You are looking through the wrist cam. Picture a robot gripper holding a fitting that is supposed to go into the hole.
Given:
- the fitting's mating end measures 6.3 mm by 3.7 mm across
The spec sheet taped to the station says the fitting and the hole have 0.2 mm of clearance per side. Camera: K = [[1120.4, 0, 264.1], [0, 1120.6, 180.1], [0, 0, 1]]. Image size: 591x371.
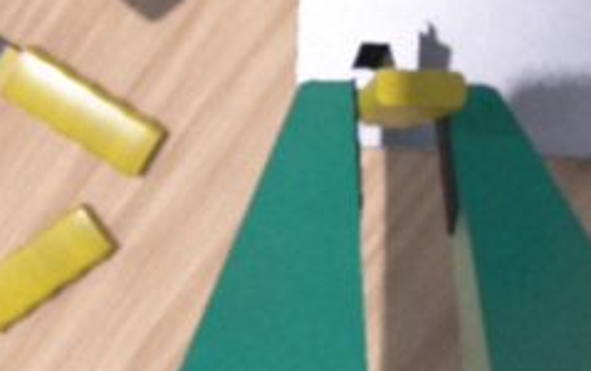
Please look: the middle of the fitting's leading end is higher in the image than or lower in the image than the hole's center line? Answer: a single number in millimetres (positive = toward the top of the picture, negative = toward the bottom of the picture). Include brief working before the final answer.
Leading end at (382, 114), hole at (374, 56)
Gap along the axis ≈ 0.6 mm
Pushed straight in, it lands at (382, 114)
Its miss has a component of 58.0 px toward the bottom of the picture
Scale that way ≈ 6.88 px/mm
Offset = 58.0 / 6.88 = 8.4 mm
Answer: -8.4
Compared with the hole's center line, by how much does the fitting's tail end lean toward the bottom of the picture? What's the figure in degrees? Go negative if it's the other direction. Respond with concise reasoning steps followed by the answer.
Leading end at (382, 114)
30 mm back along its center line: (407, 97)
If it were straight, that would be at (383, 132)
The difference has a component of 35.3 px toward the top of the picture
At about 8.4 px/mm, that's 35.3 / 8.4 = 4.2 mm
Its tail end leans asin(4.2 / 30) = 8° that way, so its leading end points toward the bottom of the picture
Answer: -8
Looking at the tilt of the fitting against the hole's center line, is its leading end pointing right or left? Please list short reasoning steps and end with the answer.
Leading end at (382, 114)
30 mm back along its center line: (407, 97)
If it were straight, that would be at (383, 132)
The difference has a component of 24.0 px right
At about 8.46 px/mm, that's 24.0 / 8.46 = 2.8 mm
Its tail end leans asin(2.8 / 30) = 5° that way, so its leading end points left
Answer: Left
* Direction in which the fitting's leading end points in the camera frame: [0.01, 0.01, 1.00]
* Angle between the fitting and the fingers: 47°
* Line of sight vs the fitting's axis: 7°
